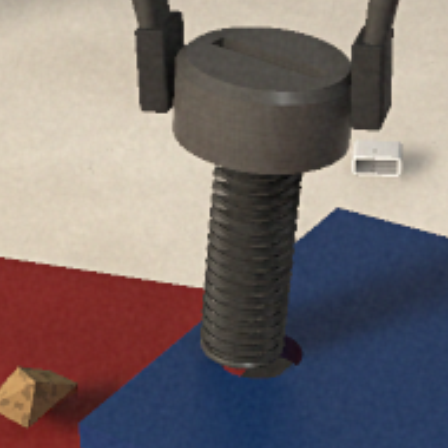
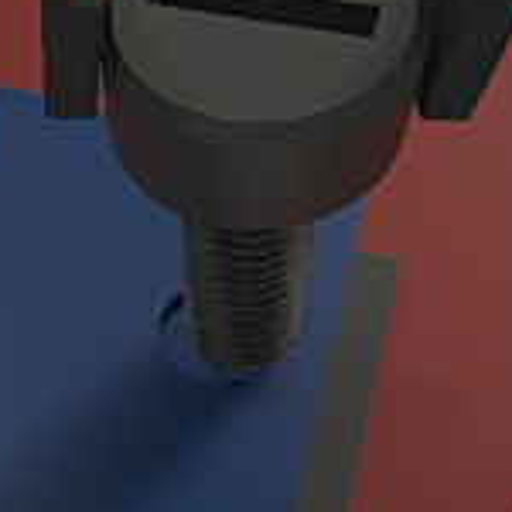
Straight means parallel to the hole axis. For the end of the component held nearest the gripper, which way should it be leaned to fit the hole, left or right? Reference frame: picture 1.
left

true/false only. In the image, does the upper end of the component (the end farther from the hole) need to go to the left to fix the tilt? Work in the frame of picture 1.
true

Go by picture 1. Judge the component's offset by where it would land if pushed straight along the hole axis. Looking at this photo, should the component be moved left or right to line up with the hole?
It should be moved right.

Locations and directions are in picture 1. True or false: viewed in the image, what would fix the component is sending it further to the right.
True
